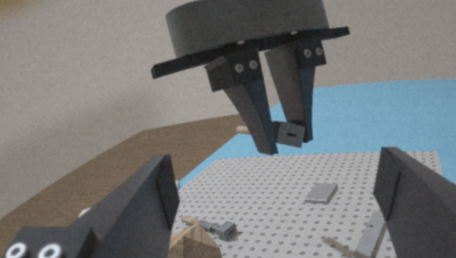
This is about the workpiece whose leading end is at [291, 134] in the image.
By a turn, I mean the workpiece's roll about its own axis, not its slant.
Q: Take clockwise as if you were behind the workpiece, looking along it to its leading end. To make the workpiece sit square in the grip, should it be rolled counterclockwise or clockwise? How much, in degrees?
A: clockwise, 29.2°

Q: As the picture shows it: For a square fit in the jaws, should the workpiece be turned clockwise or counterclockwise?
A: counterclockwise
